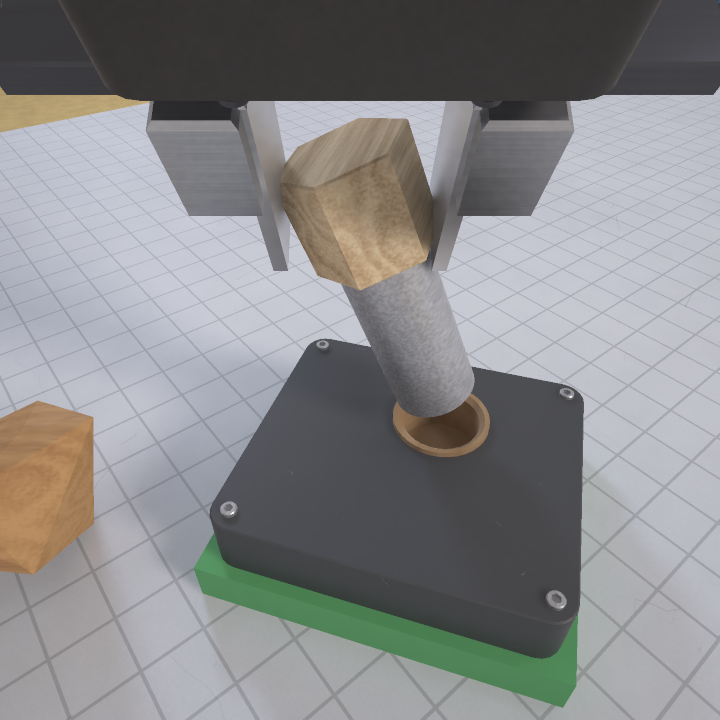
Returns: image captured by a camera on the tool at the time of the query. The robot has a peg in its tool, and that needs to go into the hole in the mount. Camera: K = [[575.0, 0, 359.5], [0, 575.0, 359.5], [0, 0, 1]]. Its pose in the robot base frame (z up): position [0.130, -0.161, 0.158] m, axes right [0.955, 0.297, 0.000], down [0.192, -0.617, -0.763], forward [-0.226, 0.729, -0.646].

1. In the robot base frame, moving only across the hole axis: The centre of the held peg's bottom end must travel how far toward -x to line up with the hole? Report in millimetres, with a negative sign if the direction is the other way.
-2.2
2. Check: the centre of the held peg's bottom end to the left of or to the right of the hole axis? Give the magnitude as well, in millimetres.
Left, 2.2 mm
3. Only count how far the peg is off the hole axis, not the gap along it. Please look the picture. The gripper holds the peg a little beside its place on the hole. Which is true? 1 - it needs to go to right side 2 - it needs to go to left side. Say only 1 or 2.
1
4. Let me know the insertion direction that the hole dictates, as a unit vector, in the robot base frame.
[0.00, 0.00, -1.00]
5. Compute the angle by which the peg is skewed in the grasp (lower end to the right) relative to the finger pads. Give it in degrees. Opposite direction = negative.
21
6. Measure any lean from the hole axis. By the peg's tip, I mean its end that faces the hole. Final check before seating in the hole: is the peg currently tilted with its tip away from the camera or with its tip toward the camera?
It is tilted with its tip 5° away from the camera.
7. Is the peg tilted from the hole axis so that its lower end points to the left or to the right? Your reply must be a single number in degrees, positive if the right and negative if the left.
20
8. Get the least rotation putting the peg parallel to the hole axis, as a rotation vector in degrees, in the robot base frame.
[-7, 20, 0]
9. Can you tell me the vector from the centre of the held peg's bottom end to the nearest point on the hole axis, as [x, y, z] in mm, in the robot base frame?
[2.2, 0.8, 0.0]
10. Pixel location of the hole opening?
(441, 416)
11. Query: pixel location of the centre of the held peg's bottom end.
(436, 390)
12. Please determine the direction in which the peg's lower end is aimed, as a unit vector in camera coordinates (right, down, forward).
[0.35, 0.70, 0.62]
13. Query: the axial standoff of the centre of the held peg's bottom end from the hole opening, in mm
10.5 mm
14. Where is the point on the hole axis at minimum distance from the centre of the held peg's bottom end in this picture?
(444, 390)
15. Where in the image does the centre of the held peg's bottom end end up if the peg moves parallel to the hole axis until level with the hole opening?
(433, 416)
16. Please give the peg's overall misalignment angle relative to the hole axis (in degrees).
21 degrees
